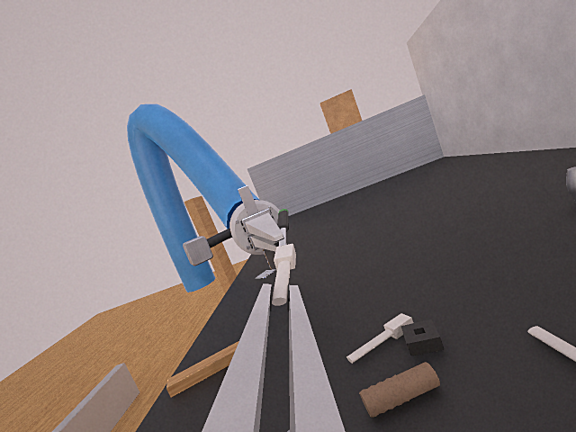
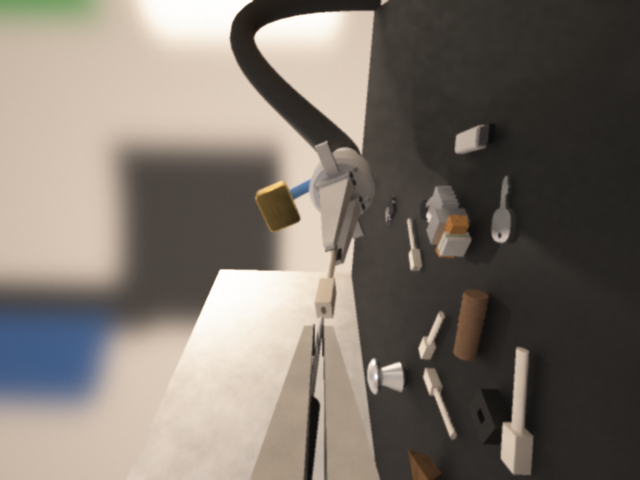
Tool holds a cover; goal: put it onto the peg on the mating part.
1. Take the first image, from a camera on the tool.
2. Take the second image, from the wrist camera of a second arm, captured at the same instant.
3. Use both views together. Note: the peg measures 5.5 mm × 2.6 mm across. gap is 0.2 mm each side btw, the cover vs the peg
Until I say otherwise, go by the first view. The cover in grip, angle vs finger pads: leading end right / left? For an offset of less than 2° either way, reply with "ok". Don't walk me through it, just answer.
right
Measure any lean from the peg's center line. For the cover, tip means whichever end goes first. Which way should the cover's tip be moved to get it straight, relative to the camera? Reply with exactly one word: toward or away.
away
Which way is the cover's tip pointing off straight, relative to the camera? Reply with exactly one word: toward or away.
toward
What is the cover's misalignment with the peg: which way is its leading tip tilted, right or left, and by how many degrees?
Right, 3 degrees
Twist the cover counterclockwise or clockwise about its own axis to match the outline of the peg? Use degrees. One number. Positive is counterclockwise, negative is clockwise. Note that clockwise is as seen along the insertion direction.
6
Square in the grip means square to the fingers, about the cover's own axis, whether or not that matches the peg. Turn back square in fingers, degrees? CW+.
+17°
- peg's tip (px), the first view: (282, 246)
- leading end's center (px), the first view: (286, 251)
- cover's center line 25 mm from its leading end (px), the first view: (284, 266)
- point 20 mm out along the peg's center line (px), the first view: (281, 256)
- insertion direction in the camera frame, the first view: [0.02, -0.26, 0.96]
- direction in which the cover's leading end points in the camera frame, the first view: [0.08, -0.32, 0.95]
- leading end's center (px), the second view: (323, 310)
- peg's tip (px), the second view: (321, 320)
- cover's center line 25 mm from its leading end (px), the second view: (328, 282)
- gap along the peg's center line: 12.1 mm
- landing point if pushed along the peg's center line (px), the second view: (321, 325)
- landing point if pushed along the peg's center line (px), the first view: (286, 245)
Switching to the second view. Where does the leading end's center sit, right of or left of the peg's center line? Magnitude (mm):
0.4 mm right
